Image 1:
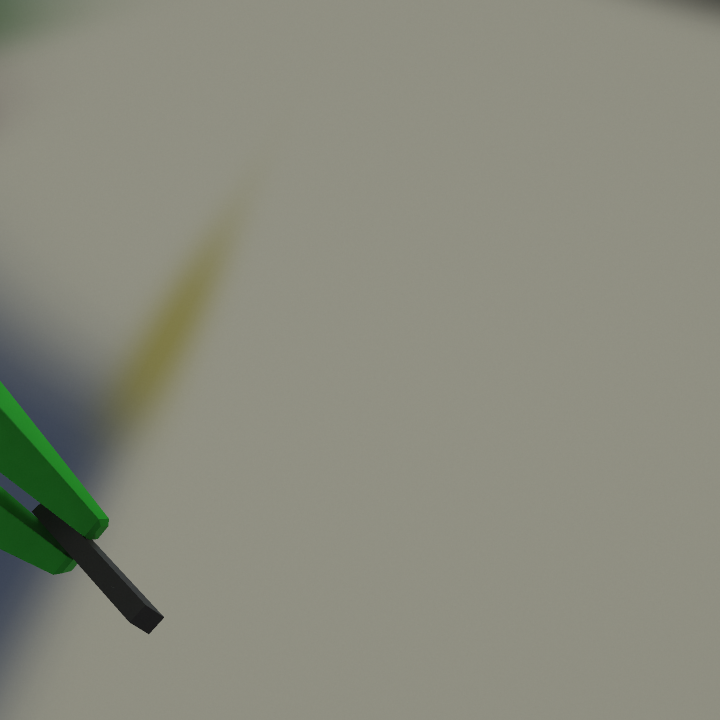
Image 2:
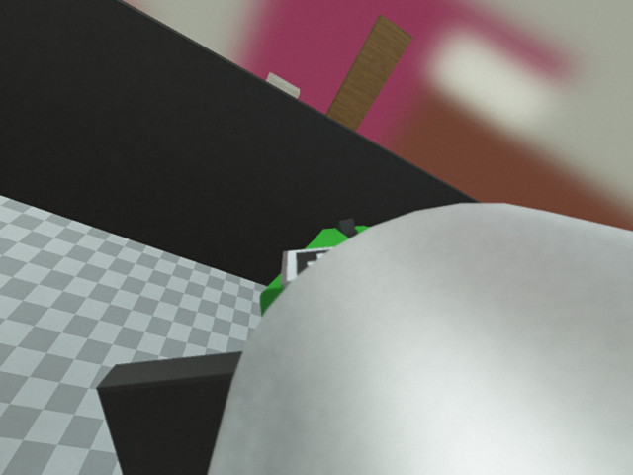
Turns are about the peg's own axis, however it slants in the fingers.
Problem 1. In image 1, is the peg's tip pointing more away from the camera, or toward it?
toward
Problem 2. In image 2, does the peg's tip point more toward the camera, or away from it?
away
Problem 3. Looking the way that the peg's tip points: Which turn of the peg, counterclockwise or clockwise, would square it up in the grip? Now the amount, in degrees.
clockwise, 7 degrees
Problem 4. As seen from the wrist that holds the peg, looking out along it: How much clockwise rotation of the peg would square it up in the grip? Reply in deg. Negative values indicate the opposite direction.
7
